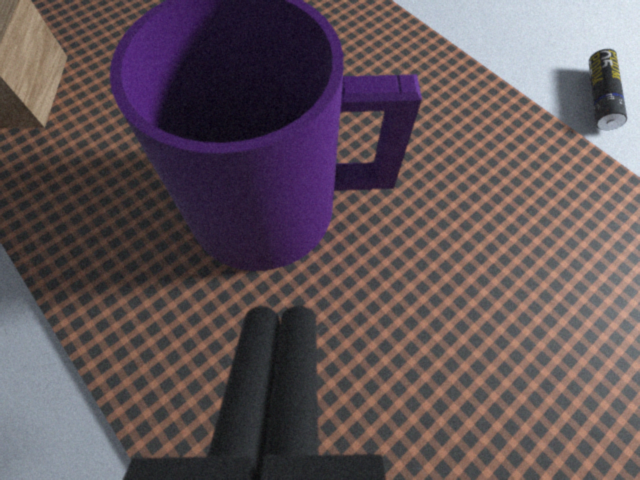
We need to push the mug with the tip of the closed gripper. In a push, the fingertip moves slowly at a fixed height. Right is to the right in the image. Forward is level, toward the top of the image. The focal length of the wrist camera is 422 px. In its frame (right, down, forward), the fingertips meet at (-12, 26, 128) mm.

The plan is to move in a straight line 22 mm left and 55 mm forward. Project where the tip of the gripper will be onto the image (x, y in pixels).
(226, 175)

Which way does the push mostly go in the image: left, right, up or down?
up

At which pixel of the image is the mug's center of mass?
(265, 156)

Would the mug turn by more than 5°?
Yes

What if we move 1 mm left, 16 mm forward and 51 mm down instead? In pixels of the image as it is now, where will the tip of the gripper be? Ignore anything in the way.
(288, 319)
